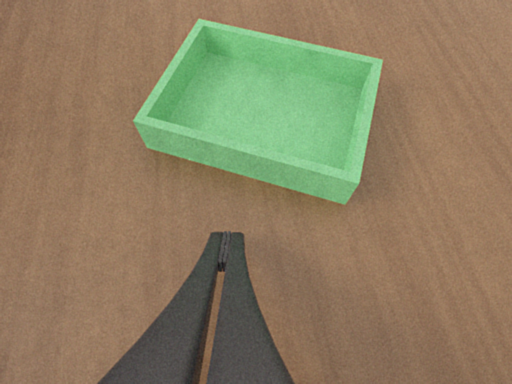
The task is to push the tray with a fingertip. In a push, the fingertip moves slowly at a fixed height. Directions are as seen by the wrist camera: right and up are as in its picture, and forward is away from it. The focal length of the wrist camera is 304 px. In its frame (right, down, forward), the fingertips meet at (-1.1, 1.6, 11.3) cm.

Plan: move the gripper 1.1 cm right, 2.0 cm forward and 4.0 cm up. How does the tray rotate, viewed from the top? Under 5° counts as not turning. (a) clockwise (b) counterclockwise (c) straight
c
